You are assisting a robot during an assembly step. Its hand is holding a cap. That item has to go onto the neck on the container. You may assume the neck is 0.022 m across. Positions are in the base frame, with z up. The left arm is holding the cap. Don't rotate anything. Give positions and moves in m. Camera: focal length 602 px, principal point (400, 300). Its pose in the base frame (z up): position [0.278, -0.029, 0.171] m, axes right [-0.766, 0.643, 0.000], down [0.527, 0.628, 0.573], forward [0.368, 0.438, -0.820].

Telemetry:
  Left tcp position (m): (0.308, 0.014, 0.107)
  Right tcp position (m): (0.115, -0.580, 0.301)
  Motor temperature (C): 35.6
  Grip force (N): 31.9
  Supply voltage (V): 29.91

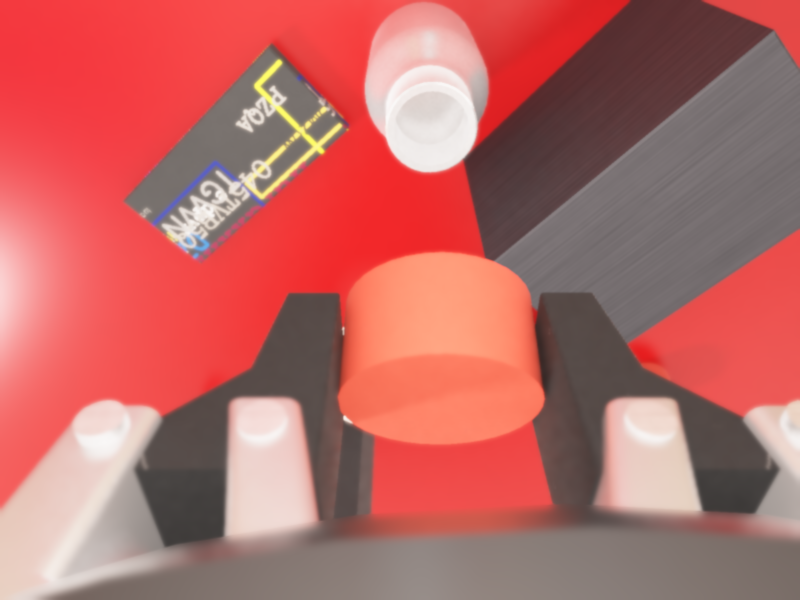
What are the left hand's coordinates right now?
(0.308, 0.014, 0.107)

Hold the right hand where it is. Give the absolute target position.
(0.115, -0.580, 0.301)
